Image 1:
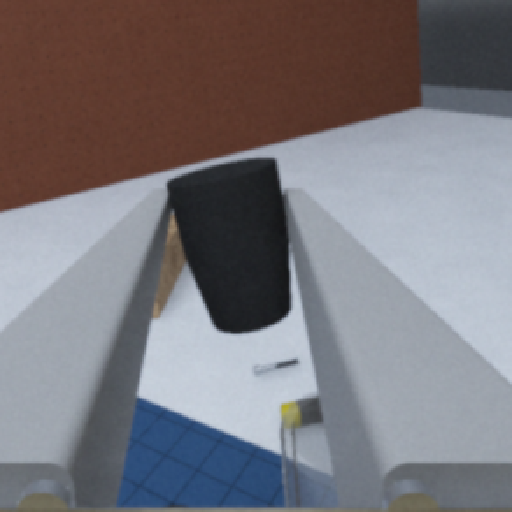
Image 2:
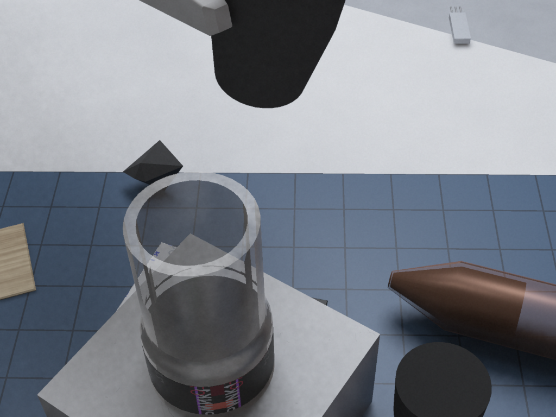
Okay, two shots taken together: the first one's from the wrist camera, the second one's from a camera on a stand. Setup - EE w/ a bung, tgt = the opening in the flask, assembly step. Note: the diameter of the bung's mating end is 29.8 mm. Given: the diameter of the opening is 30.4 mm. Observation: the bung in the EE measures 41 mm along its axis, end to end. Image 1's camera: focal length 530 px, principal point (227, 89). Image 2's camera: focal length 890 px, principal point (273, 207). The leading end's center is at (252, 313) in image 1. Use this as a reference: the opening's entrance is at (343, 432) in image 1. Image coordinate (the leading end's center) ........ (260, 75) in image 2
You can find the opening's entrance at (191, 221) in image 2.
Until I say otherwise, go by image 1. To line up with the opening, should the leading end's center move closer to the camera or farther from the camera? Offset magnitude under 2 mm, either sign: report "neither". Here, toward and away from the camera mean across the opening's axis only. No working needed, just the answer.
farther
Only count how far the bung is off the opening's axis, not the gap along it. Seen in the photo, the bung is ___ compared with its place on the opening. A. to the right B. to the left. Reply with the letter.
B
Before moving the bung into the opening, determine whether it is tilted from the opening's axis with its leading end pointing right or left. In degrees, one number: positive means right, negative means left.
+8
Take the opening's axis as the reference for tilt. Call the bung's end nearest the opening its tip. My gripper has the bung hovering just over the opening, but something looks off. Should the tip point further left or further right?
Further left.
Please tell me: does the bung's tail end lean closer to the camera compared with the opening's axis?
no
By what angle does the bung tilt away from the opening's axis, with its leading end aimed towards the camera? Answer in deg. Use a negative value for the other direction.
+7
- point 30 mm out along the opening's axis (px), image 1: (337, 336)
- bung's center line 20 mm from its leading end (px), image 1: (236, 243)
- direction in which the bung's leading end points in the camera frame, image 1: [0.21, 0.98, -0.01]
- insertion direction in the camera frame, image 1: [0.09, 0.99, 0.13]
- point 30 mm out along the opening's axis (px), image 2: (180, 141)
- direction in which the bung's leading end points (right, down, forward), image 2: [-0.16, 0.61, 0.77]
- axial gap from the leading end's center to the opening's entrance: 40 mm
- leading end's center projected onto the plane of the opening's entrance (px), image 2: (265, 184)
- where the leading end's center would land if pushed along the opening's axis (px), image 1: (262, 442)
